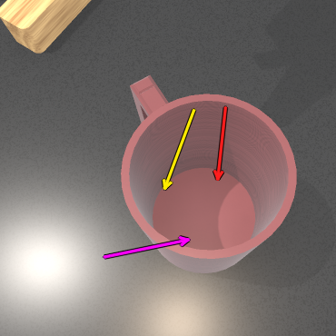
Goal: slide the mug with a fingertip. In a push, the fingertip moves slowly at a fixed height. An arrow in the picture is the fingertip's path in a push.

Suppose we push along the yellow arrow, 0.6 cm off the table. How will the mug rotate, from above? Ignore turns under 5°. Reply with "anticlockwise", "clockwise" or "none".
anticlockwise
